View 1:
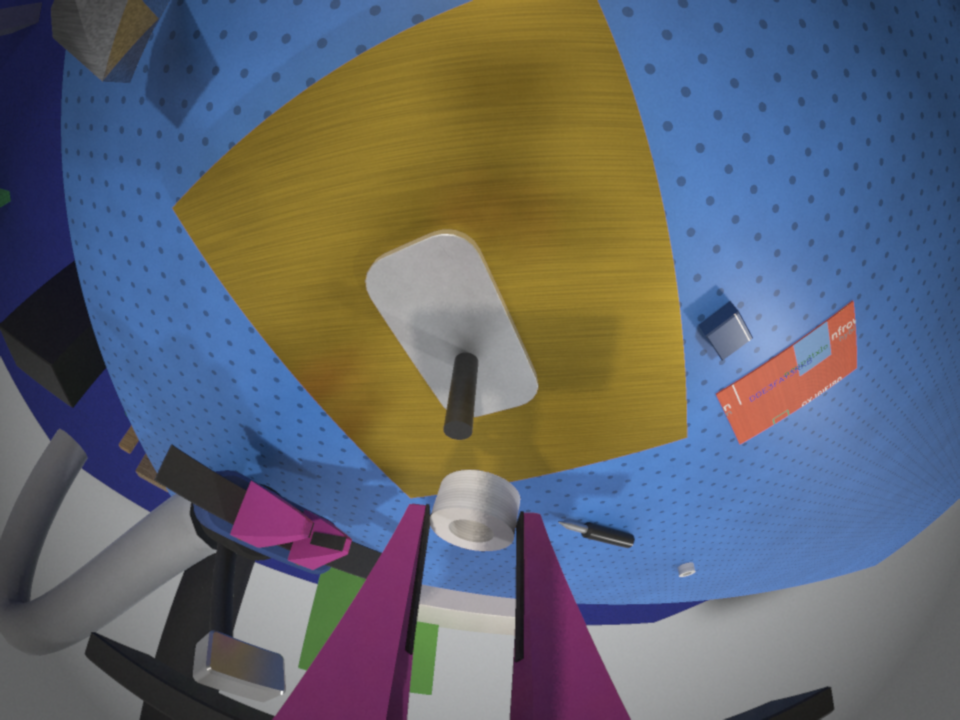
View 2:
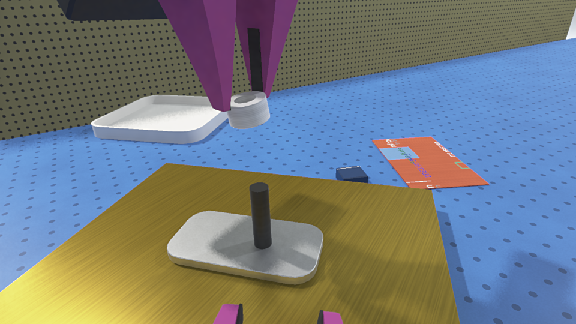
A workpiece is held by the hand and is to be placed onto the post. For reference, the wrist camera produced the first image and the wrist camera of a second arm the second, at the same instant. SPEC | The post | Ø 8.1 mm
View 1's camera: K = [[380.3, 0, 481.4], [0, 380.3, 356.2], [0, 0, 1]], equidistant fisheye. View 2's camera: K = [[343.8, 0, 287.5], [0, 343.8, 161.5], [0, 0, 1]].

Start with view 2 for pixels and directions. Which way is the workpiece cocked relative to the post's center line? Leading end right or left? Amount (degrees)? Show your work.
Leading end at (250, 120)
10 mm back along its center line: (244, 97)
If it were straight, that would be at (248, 96)
The difference has a component of 3.6 px left
At about 2.48 px/mm, that's 3.6 / 2.48 = 1.5 mm
Its back end leans asin(1.5 / 10) = 9° that way, so its leading end points right
=> Right, 9 degrees

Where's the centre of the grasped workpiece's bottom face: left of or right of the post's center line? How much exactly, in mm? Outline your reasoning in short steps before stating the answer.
Leading end at (250, 120), post at (258, 187)
Gap along the axis ≈ 25.6 mm
Pushed straight on, it lands at (254, 173)
Its miss has a component of 3.4 px left
Scale that way ≈ 2.3 px/mm
Offset = 3.4 / 2.3 = 1.5 mm
=> Left, 1.5 mm

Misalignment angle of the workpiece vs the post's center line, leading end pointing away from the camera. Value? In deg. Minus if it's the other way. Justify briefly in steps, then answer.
If it were straight, the workpiece would be seen about 71° from end-on
It's seen about 68° from end-on
Its back end leans 71 - 68 = 3° toward the camera, so its leading end points away from the camera
=> 3

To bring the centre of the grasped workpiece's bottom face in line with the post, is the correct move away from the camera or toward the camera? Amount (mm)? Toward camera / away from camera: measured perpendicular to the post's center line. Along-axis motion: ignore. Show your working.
View 2: leading end at (250, 120), post at (258, 187)
View 1: leading end at (480, 494), post at (457, 430)
Let g be the gap along the axis, d the offset away from view 2's camera, and s the offset to the right in view 2
s ≈ -1.5 mm
In view 2 it looks 28.2 mm out along the axis: 0.86 g + 0.5 d = 28.2
In view 1 it looks 13.0 mm out along the axis: 0.77 g - 0.5 d + 0.39 s = 13.0
Solving: g = 25.6 mm, d = 12.3 mm
=> Toward, 12.3 mm

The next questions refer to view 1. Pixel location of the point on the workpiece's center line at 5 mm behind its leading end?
(475, 513)

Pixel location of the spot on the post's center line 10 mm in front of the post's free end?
(454, 460)

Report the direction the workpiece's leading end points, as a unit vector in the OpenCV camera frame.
[0.19, -0.56, 0.80]

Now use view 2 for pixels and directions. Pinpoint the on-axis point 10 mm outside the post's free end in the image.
(257, 165)

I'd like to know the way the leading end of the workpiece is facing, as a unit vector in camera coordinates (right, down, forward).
[0.16, 0.85, 0.50]

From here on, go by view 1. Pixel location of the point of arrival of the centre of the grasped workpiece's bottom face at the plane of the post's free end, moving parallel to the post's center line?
(485, 407)

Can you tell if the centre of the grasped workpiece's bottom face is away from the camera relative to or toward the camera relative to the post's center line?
Toward

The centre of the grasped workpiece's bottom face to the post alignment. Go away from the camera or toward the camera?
Away

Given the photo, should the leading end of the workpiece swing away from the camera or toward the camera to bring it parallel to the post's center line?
Toward

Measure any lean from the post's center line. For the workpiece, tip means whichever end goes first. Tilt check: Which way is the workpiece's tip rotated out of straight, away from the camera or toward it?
The tip is rotated 3° away from the camera.
